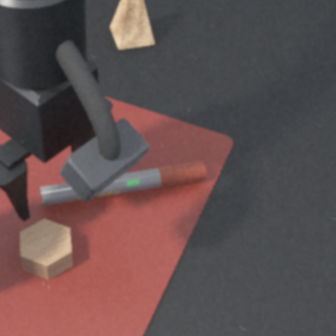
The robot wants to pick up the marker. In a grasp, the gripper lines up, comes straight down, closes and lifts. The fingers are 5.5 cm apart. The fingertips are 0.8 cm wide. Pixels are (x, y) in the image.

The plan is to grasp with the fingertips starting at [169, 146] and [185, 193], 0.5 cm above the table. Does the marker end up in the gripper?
Yes.
